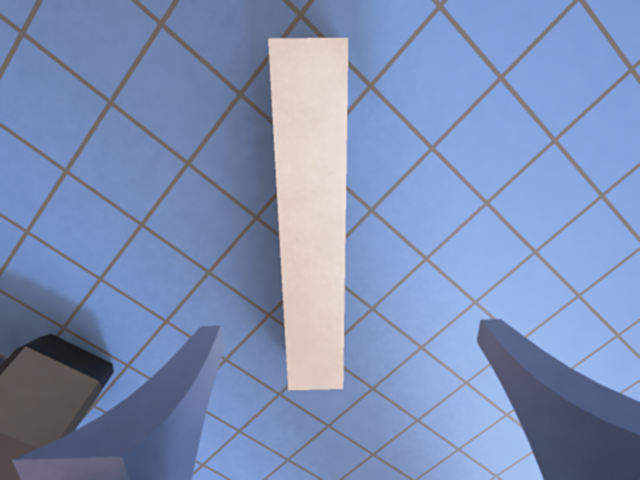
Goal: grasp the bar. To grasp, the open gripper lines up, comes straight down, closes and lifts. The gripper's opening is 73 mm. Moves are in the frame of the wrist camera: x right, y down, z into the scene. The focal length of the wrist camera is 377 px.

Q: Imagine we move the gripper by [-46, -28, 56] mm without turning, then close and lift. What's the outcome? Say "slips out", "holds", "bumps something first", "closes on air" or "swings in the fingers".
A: bumps something first

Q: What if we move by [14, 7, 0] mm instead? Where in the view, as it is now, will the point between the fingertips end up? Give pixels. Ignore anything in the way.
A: [401, 356]

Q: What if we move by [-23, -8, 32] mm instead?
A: [281, 289]

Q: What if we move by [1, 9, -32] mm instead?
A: [371, 415]
